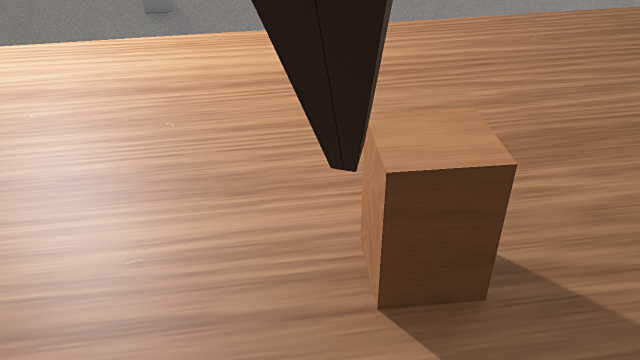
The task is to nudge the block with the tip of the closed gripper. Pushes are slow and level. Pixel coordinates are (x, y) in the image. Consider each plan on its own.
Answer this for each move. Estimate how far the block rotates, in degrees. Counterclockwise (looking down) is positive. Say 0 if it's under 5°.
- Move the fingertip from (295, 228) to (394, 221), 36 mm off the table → 13
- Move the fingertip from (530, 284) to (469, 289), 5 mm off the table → -21
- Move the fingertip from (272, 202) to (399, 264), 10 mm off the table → 23
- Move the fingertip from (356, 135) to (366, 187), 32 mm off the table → 39
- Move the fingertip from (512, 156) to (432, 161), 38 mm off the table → 32
